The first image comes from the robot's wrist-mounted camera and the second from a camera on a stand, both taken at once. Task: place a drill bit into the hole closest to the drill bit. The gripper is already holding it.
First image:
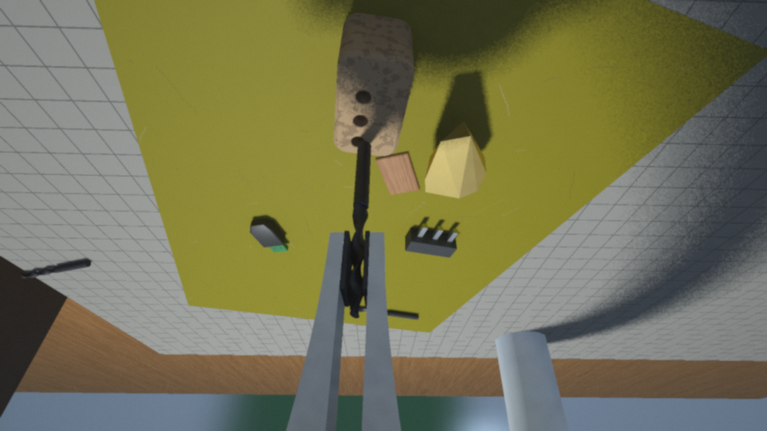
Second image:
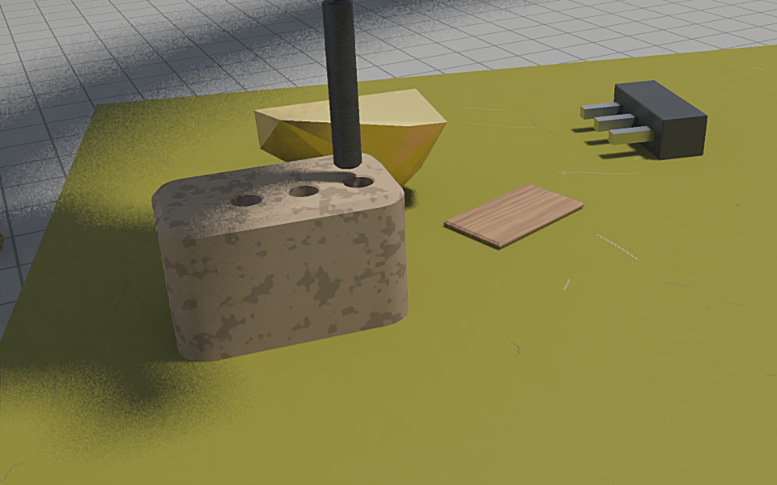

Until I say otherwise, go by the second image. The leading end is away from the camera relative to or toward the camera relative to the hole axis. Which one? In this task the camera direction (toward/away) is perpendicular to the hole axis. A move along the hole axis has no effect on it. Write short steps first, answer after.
The second image: leading end at (348, 165), hole at (358, 181)
The first image: leading end at (364, 145), hole at (358, 142)
Let g be the gap along the axis, d the offset away from the second image's camera, and s the offset to the right in the second image
s ≈ -2.0 mm
In the second image it looks 3.6 mm out along the axis: 0.92 g + 0.39 d = 3.6
In the first image it looks 3.0 mm across the axis (right is positive): 0.96 d - 0.28 s = 3.0
Solving: g = 2.8 mm, d = 2.5 mm
Answer: away
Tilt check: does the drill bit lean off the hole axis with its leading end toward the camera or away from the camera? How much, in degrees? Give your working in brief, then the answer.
If it were straight, the drill bit would be seen about 68° from end-on
It's seen about 68° from end-on
Its rear end leans 68 - 68 = 0°
Answer: 0 degrees
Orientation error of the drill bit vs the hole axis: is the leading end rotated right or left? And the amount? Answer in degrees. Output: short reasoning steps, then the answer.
Leading end at (348, 165)
30 mm back along its center line: (338, 28)
If it were straight, that would be at (338, 28)
The difference has a component of 0.0 px left
At about 4.92 px/mm, that's 0.0 / 4.92 = 0.0 mm
Its rear end leans asin(0.0 / 30) = 0° that way
Answer: 0 degrees
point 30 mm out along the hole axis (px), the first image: (354, 192)
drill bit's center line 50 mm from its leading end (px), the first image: (359, 237)
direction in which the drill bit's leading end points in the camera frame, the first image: [0.00, -0.80, 0.59]
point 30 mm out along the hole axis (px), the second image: (350, 45)
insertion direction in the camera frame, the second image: [0.04, 0.89, 0.45]
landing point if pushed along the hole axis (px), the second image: (348, 177)
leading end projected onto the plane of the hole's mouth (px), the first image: (364, 141)
